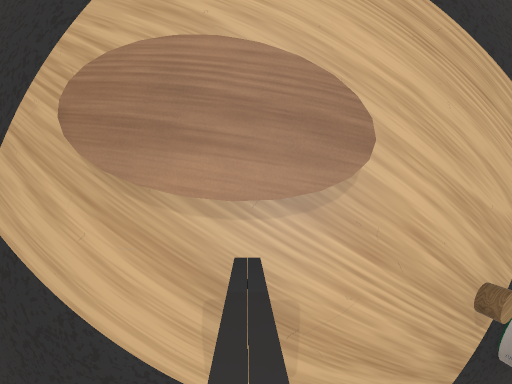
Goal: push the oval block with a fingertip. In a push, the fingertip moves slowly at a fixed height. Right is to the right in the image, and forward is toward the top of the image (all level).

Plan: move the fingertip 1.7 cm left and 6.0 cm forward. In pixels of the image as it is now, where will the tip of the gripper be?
[208, 131]

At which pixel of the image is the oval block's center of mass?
[202, 114]

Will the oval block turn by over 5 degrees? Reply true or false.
false

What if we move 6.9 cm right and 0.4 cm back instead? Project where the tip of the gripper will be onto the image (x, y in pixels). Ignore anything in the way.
[389, 267]

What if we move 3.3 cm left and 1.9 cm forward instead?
[172, 223]
